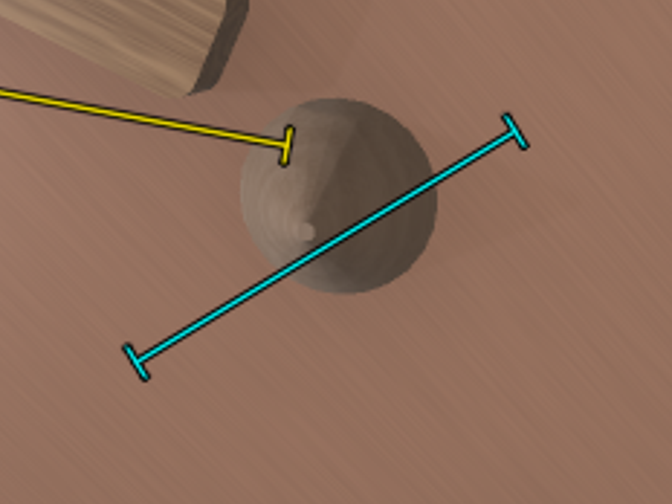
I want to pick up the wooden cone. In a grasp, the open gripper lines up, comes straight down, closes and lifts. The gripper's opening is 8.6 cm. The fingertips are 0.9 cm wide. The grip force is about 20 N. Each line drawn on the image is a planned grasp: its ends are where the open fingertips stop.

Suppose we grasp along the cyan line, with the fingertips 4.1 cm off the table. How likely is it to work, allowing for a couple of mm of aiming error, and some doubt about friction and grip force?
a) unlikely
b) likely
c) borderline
a
